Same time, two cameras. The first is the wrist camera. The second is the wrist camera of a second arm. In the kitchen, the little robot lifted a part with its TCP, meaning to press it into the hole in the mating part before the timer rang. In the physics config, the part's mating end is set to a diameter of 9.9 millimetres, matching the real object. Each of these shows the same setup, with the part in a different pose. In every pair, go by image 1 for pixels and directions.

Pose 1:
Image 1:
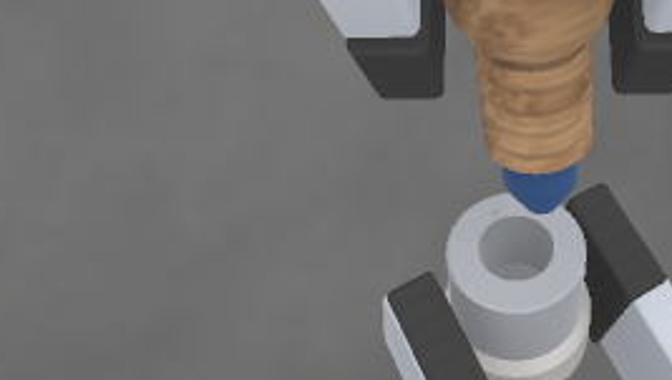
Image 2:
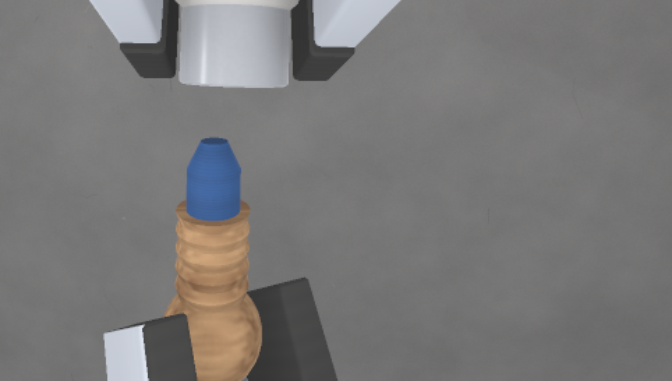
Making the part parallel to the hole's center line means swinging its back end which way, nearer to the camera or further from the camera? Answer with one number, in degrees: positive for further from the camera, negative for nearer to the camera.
-3
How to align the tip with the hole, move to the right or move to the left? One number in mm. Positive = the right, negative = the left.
-3.5
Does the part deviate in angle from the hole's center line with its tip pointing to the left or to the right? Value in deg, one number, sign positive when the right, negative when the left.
3
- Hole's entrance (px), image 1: (516, 247)

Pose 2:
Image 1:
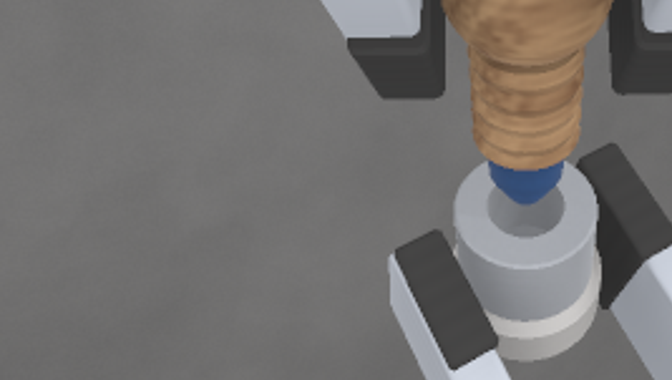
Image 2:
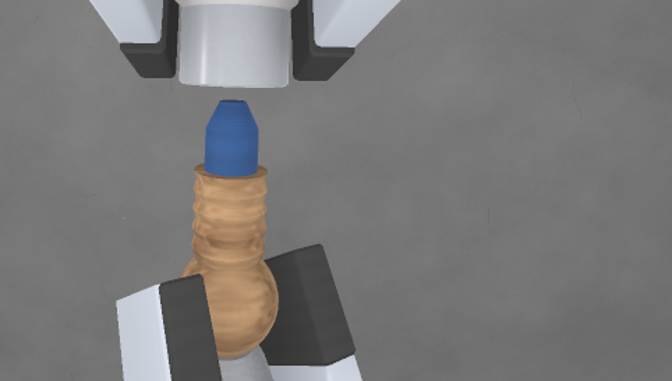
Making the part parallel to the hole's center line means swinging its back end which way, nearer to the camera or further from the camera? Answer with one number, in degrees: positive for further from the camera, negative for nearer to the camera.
0
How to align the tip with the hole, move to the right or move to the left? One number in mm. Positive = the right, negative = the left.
0.0
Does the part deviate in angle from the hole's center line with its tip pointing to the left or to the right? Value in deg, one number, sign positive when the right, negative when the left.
0
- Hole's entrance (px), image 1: (525, 204)

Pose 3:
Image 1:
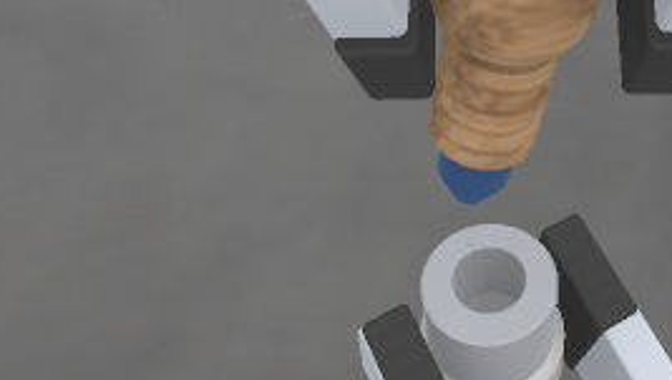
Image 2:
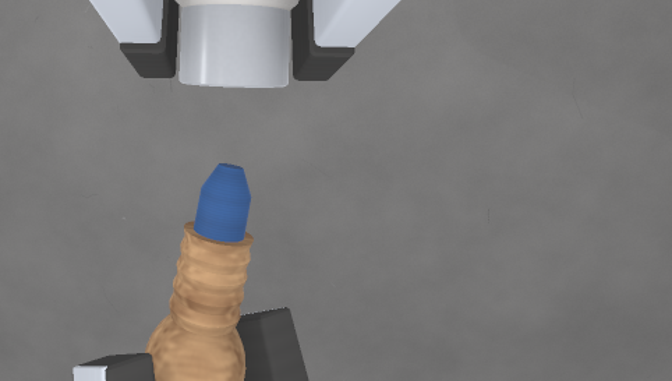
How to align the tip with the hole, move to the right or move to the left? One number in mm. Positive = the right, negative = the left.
2.0
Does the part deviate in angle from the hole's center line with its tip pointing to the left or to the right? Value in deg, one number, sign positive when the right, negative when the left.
-10
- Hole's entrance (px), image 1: (489, 279)

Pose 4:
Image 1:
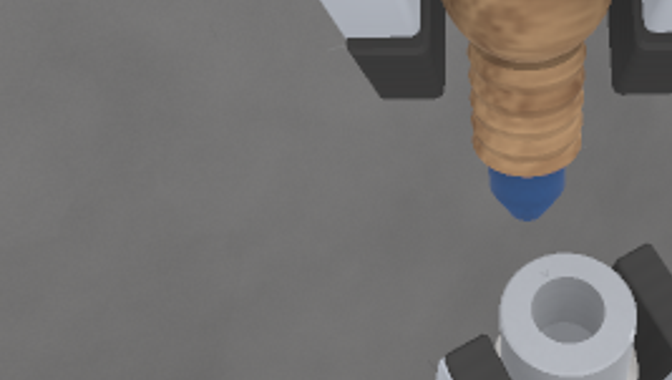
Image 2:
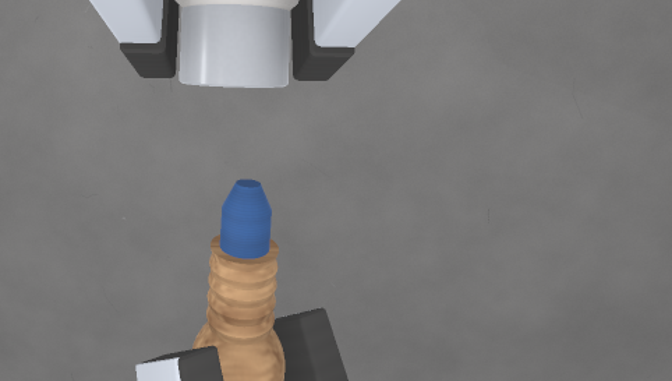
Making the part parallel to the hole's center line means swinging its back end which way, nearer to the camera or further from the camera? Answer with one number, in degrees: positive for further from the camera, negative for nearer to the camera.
-3
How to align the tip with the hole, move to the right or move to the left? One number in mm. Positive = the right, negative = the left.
6.2
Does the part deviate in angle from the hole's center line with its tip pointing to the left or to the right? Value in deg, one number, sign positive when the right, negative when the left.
0
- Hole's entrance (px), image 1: (568, 309)

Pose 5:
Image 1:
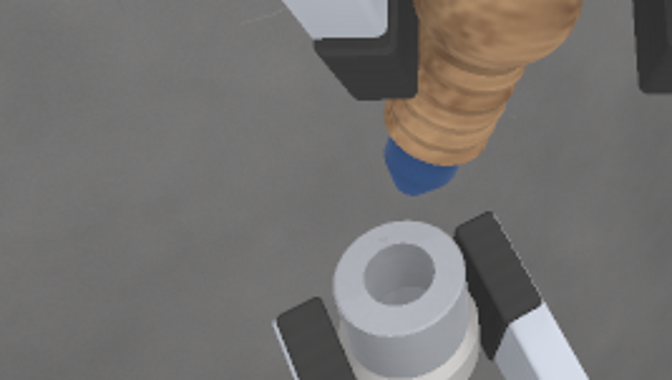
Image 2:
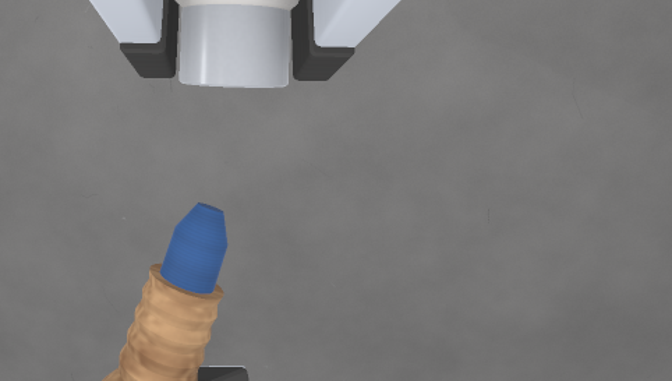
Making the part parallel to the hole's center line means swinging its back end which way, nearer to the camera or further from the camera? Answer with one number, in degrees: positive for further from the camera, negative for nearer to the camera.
6
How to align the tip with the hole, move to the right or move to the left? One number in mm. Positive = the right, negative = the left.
-3.8
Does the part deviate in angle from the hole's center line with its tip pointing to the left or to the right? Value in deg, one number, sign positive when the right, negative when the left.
-20
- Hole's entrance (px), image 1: (399, 273)

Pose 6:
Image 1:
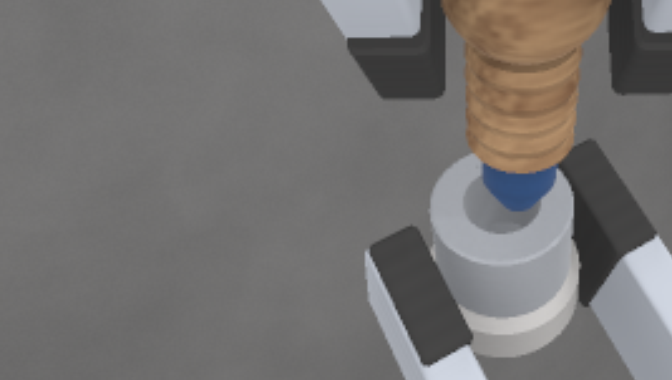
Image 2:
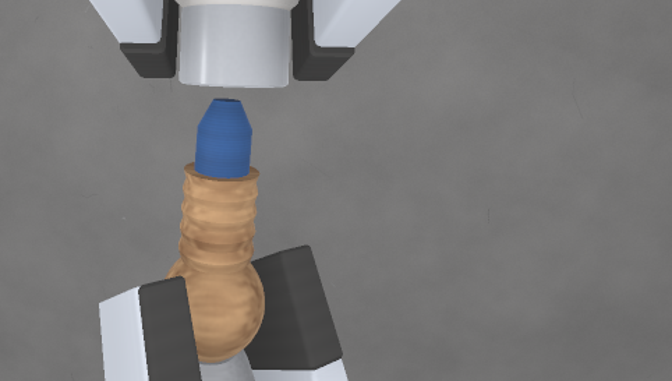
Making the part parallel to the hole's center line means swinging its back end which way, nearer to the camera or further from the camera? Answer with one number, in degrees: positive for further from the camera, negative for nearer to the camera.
-2
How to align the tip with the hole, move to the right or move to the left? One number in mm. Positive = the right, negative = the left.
-2.3
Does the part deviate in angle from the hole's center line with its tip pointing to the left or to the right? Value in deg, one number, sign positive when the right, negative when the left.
-1
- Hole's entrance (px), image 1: (501, 200)
